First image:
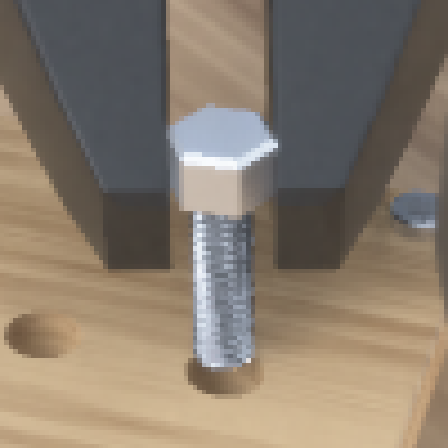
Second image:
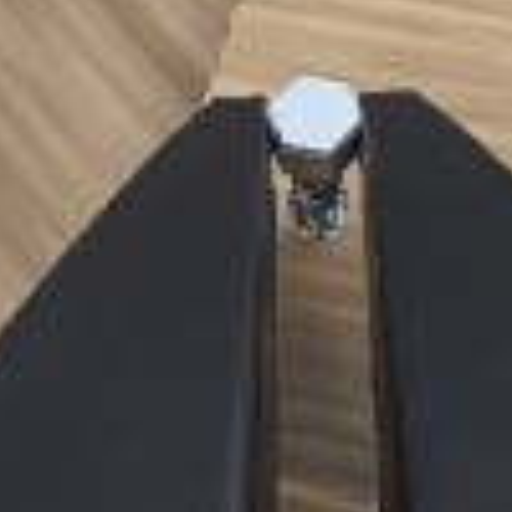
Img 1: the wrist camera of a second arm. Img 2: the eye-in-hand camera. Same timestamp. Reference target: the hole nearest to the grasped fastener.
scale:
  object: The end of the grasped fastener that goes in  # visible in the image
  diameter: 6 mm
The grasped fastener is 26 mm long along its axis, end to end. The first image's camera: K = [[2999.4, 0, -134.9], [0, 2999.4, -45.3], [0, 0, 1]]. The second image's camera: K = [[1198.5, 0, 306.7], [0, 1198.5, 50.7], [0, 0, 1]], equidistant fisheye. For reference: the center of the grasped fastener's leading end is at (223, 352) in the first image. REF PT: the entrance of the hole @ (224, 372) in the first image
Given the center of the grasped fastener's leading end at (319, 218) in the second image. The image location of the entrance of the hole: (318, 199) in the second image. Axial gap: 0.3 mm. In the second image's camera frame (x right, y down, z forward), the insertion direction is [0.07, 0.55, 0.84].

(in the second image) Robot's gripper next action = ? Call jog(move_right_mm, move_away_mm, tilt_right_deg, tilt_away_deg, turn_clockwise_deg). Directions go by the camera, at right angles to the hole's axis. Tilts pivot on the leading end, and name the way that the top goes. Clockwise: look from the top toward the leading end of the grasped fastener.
jog(0.2, 2.8, -2, 0, 0)
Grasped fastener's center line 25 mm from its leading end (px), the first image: (221, 137)
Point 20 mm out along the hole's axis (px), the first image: (231, 201)
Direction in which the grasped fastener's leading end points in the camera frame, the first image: [0.07, 0.86, 0.51]
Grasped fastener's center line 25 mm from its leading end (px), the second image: (314, 116)
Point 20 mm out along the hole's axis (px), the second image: (307, 118)
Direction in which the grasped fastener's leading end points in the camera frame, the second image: [0.03, 0.55, 0.84]
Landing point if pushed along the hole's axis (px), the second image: (319, 219)
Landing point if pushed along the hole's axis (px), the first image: (223, 354)
